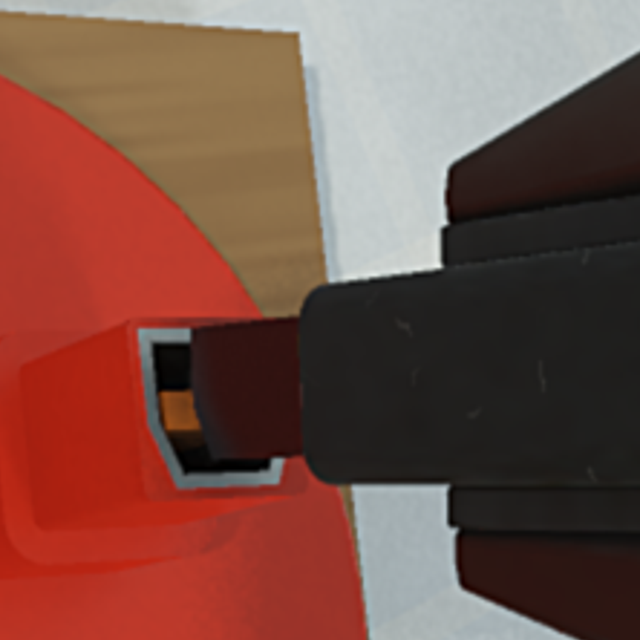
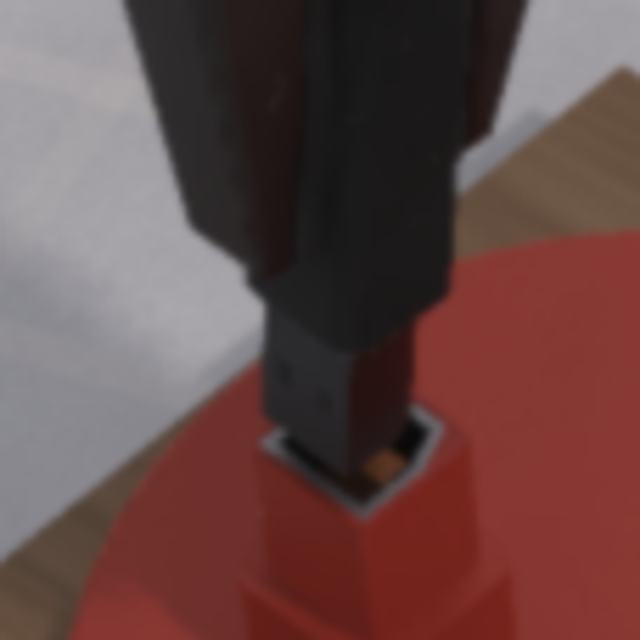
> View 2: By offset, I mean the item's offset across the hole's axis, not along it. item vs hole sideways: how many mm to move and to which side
1.0 mm, right
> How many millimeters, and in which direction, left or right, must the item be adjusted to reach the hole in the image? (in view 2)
1.0 mm, right
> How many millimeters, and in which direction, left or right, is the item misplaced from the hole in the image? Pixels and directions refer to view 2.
1.0 mm, left
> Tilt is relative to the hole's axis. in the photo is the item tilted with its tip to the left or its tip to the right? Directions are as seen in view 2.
left
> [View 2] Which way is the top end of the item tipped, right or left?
It's tipped right.
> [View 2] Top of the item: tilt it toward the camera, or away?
Toward
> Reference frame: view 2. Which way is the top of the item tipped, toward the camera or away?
away
